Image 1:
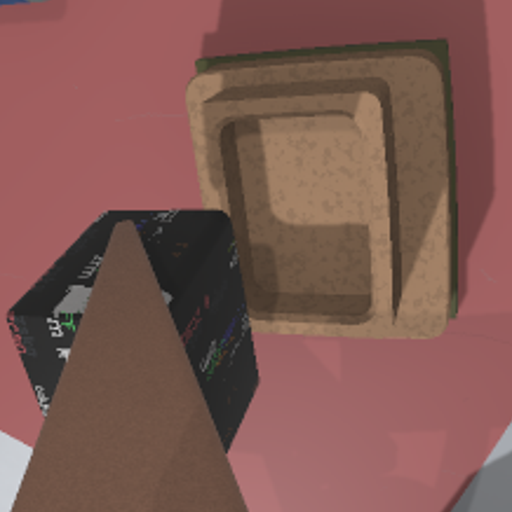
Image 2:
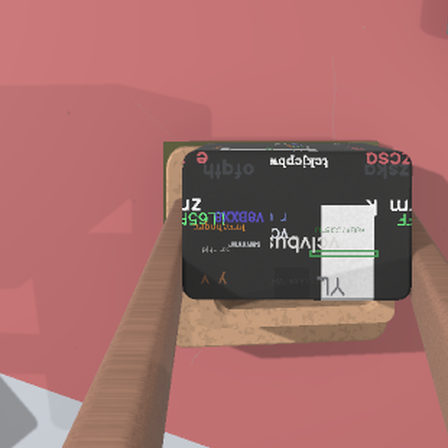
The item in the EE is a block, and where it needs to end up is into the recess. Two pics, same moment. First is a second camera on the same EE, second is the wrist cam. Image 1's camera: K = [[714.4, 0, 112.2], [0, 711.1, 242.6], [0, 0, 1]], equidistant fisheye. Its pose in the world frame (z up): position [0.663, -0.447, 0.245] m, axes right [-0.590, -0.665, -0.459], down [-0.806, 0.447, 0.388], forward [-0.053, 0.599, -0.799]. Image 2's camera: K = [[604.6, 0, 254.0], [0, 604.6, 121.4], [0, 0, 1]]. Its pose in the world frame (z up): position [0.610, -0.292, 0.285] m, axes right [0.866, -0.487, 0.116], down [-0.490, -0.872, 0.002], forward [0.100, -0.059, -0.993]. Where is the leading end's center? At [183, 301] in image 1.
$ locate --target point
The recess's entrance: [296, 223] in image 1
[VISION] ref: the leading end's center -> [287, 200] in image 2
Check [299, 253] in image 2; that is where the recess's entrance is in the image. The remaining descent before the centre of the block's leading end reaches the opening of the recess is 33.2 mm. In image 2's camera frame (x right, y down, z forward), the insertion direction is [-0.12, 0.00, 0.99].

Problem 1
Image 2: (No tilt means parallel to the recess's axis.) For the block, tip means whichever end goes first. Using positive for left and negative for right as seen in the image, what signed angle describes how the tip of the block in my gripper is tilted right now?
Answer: -6.8°
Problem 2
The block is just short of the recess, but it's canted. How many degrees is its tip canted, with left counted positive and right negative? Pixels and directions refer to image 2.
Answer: -6.8°
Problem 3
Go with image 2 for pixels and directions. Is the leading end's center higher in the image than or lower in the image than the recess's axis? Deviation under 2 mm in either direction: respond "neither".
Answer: Higher
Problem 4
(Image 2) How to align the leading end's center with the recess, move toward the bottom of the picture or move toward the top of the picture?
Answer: Down
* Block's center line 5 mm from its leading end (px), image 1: [176, 311]
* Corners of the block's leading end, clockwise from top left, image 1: [101, 212], [227, 210], [258, 384], [146, 374]
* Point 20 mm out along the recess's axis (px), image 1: [279, 249]
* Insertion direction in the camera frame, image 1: [0.46, -0.39, 0.80]
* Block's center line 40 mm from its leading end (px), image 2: [294, 219]
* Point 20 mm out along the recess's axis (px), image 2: [310, 265]
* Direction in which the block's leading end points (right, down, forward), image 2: [0.00, -0.01, 1.00]
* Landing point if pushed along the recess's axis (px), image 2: [272, 189]
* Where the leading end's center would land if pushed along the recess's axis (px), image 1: [222, 254]
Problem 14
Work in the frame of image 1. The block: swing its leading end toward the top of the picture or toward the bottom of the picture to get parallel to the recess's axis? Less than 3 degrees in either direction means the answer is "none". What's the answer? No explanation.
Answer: Down
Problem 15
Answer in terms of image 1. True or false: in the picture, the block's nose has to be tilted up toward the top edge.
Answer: False
